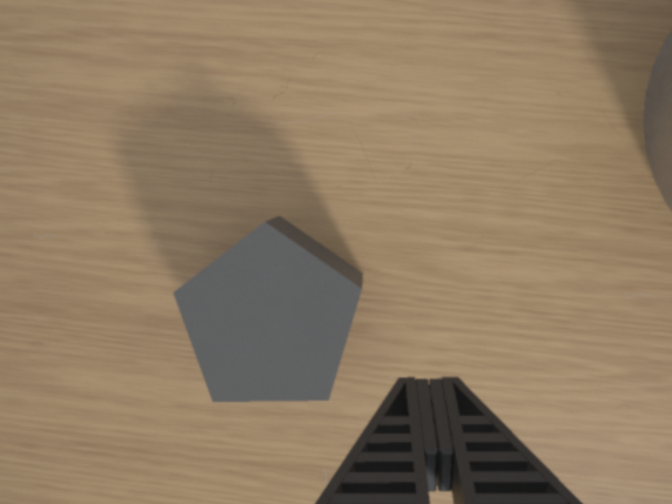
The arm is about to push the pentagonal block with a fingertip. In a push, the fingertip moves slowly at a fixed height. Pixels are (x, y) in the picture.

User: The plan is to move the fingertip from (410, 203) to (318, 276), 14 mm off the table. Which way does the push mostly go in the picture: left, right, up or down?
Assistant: left

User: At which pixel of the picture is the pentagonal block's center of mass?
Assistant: (275, 310)

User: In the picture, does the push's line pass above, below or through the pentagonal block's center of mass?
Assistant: Through it

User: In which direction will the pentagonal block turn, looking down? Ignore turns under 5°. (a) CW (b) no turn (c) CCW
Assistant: b
